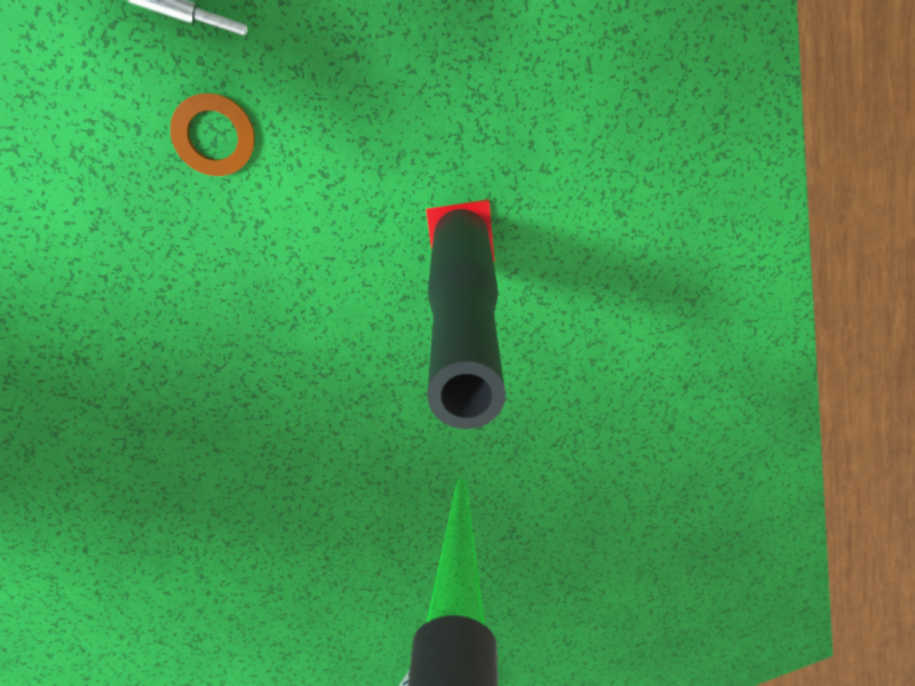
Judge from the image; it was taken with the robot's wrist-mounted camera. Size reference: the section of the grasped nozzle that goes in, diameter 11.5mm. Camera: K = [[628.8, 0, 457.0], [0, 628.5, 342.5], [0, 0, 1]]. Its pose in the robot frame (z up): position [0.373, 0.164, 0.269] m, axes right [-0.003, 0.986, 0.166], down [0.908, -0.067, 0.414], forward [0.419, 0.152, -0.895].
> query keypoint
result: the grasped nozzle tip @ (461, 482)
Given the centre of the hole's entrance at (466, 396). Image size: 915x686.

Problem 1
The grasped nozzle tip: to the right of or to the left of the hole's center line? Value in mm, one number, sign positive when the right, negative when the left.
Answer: -1.7

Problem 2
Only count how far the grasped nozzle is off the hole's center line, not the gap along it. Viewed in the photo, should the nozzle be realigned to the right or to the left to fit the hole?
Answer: Right

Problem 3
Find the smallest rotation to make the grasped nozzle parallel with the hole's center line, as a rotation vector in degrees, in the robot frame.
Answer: [-2, 0, 0]

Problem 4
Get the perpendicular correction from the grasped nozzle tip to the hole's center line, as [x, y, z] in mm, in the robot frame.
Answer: [-20.6, 1.1, 0.6]

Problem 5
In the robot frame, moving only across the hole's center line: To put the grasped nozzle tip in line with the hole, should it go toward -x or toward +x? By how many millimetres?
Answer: -x, 20.6 mm

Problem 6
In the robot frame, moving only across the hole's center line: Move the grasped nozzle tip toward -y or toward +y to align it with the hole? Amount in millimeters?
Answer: +y, 1.1 mm

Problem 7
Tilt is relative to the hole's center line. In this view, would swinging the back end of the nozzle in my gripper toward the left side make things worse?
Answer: Yes

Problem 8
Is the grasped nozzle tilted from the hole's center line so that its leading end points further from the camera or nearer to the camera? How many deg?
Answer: 0°

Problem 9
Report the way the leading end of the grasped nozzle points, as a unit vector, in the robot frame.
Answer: [-0.02, 0.20, -0.98]

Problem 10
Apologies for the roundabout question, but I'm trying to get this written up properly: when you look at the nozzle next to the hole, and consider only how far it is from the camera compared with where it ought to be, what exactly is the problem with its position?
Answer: It's too far from the camera
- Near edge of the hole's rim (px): (465, 373)
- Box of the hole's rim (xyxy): [440, 373, 492, 418]
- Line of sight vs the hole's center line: 31°
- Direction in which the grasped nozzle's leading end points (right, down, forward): [0.03, -0.43, 0.90]
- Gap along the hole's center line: 7.0 mm
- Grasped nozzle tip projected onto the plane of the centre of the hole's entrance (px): (461, 465)
